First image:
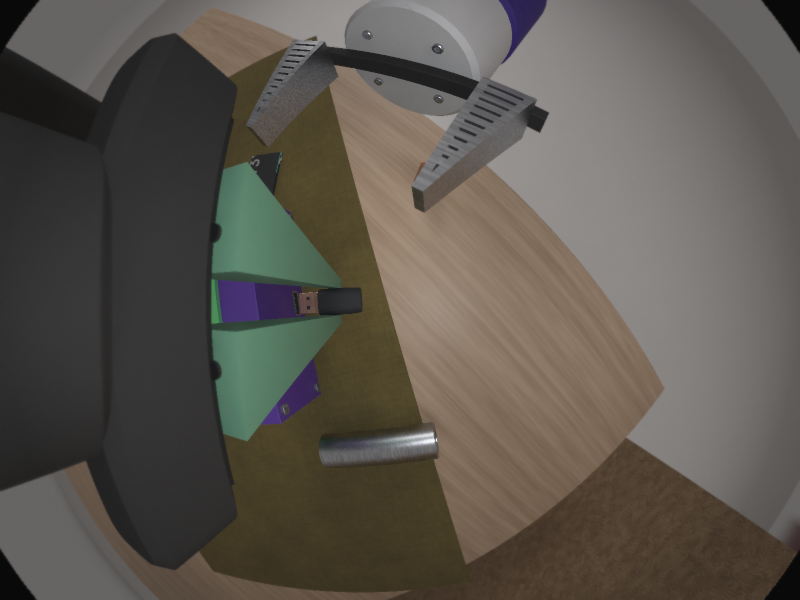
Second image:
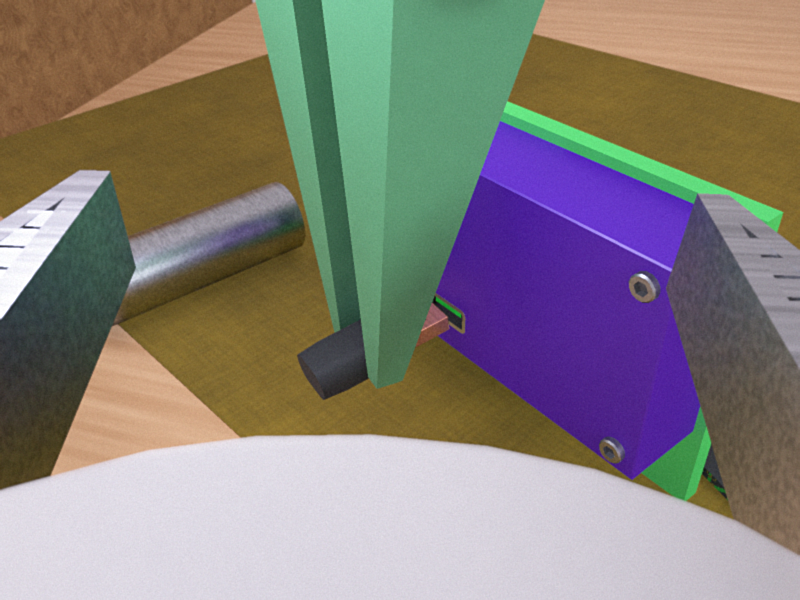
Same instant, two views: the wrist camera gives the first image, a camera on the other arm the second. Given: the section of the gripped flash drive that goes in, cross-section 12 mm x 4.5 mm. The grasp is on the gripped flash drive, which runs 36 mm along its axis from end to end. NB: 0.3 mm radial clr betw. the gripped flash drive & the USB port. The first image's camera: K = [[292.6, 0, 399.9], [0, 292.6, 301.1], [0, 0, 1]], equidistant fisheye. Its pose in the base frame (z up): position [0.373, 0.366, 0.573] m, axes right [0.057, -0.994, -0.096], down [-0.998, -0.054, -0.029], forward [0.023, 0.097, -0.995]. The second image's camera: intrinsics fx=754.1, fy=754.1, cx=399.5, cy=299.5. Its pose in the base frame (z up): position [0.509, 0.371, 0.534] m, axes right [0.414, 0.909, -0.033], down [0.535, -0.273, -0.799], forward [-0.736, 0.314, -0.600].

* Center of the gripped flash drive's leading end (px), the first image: (300, 303)
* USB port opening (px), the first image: (296, 303)
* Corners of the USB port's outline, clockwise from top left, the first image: (293, 292), (296, 293), (300, 313), (296, 313)
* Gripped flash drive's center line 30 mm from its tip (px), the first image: (350, 300)
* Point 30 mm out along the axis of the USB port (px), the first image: (343, 293)
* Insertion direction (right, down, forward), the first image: [-0.98, 0.19, 0.09]
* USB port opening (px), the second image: (445, 311)
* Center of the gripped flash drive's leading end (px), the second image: (435, 311)
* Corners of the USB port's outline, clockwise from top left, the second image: (430, 292), (462, 314), (462, 330), (430, 307)
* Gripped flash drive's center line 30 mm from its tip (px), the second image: (333, 364)
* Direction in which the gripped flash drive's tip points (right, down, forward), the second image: [0.84, -0.43, 0.32]
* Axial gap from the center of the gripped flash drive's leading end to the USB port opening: 3 mm
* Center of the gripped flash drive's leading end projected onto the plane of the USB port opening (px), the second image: (443, 306)
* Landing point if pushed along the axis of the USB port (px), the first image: (296, 304)

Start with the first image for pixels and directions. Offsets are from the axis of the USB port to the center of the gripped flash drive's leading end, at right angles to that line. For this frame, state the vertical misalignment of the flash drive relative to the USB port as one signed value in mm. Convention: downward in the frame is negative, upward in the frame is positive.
-1 mm

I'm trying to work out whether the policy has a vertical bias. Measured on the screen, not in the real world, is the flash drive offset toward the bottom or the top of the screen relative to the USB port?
Bottom

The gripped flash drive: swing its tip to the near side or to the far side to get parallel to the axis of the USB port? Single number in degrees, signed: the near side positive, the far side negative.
-6.4

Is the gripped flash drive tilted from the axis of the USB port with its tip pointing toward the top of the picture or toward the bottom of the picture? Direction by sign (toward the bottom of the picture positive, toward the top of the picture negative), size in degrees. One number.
-7.7

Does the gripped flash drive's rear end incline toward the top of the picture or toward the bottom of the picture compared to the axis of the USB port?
Down

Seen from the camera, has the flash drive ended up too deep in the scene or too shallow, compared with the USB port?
Too shallow

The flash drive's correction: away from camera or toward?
Away from the camera.
